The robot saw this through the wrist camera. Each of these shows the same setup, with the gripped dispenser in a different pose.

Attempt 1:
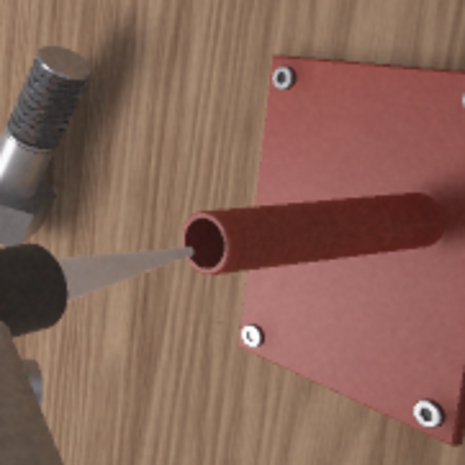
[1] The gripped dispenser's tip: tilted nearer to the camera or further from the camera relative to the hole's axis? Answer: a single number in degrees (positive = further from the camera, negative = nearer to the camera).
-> 10.1
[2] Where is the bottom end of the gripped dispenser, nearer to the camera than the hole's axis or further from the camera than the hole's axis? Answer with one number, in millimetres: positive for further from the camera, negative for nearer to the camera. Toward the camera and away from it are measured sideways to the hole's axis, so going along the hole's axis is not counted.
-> 1.4
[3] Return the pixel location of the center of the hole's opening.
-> x=204, y=243

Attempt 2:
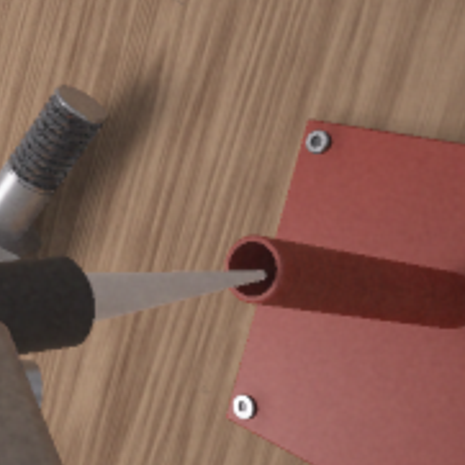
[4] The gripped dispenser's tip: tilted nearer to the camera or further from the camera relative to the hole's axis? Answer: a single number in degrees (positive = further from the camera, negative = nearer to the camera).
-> -4.2
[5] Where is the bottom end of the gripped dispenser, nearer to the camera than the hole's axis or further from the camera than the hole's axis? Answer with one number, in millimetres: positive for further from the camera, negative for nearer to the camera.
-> -2.4
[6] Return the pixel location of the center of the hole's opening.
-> x=251, y=268

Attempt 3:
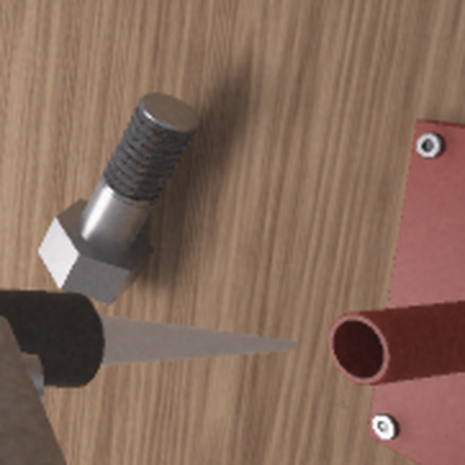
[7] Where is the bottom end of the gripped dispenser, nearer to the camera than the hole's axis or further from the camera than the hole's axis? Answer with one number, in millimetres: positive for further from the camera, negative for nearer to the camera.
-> 1.9
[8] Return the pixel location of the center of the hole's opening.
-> x=357, y=349

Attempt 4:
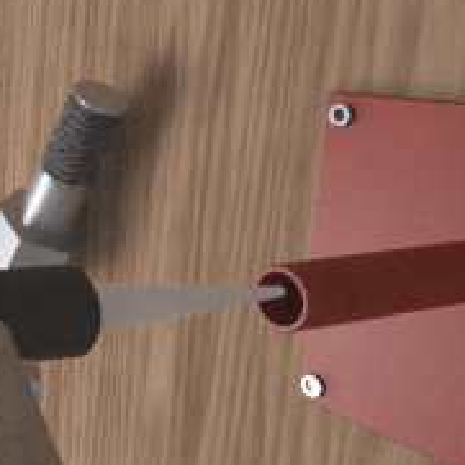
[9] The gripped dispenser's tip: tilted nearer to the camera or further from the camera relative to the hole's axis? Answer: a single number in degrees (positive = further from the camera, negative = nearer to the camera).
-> -2.4
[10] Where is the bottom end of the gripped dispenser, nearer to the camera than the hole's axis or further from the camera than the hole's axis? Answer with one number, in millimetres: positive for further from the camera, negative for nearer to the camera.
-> -5.7
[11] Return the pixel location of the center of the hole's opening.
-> x=279, y=298

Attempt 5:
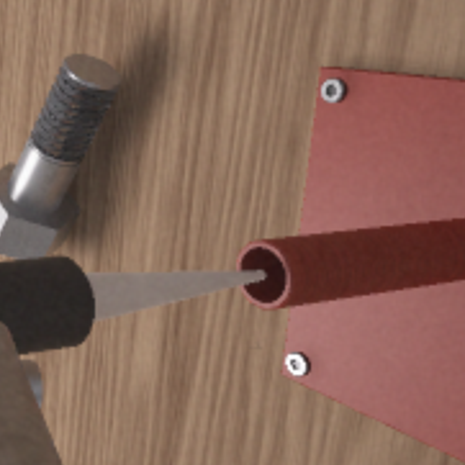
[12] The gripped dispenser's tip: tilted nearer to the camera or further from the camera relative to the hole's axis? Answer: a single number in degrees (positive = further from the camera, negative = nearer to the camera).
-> 0.0
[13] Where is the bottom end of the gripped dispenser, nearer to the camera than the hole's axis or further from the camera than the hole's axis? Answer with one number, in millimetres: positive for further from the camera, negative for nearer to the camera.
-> 0.0
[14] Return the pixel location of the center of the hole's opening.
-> x=262, y=275

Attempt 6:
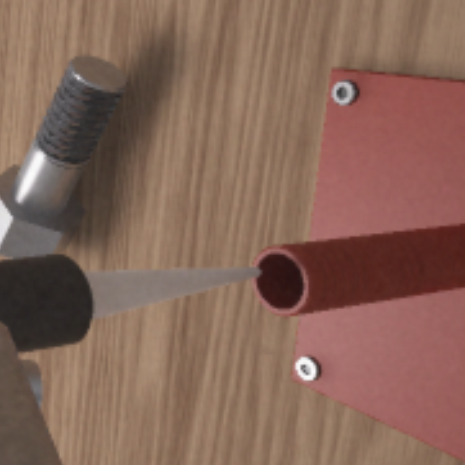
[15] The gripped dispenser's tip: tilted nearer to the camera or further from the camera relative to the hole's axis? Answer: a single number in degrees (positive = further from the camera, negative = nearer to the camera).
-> 0.4
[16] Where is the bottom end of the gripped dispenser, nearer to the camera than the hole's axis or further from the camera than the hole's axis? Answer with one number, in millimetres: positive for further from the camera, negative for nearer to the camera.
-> 3.4
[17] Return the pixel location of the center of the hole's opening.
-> x=279, y=281

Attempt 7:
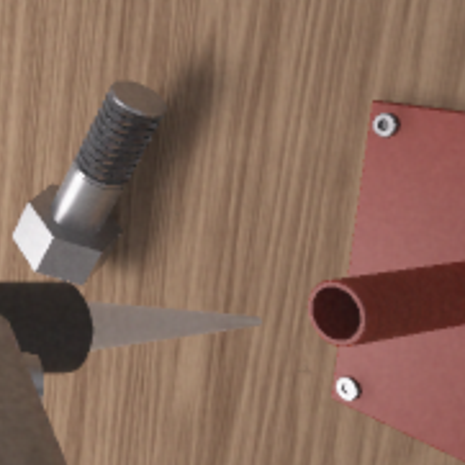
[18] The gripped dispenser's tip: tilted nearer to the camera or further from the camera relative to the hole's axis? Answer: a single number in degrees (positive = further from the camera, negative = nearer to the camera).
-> 2.1
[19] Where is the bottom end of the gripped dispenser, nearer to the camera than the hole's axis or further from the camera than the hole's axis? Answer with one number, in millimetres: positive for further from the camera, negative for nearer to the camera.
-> 1.1
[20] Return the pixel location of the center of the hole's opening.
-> x=335, y=313
